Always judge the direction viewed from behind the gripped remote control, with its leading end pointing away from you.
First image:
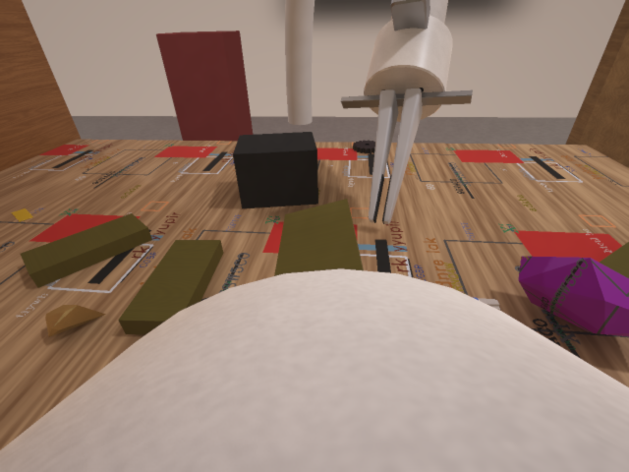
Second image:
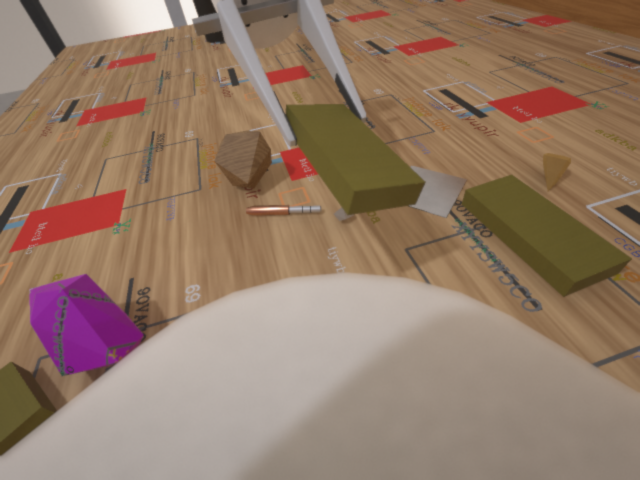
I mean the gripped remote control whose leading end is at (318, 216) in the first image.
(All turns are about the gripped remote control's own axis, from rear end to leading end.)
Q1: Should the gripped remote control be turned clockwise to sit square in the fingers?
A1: Yes
